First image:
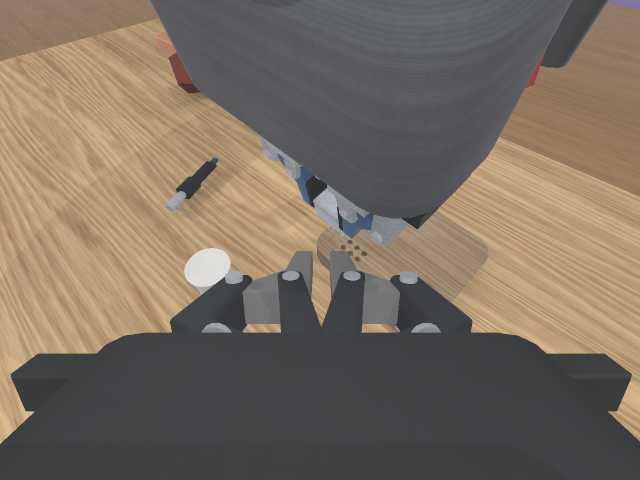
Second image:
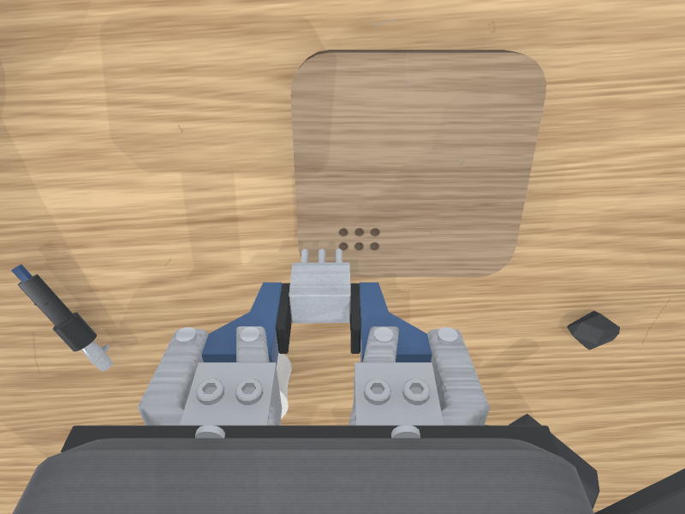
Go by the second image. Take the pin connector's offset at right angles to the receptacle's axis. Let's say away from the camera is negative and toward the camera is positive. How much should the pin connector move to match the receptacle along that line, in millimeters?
+1 mm

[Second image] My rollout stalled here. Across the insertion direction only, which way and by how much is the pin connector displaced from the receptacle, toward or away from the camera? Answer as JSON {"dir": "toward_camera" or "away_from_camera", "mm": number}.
{"dir": "away_from_camera", "mm": 1}

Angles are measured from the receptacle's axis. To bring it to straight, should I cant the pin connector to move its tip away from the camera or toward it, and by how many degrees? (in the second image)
Tip away from the camera, 12.5°

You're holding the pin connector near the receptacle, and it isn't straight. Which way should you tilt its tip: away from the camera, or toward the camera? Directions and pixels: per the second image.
away

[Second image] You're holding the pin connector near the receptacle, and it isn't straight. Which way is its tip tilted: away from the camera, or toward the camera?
toward

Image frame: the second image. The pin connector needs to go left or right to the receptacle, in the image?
Right

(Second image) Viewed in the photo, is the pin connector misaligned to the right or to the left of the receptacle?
Left
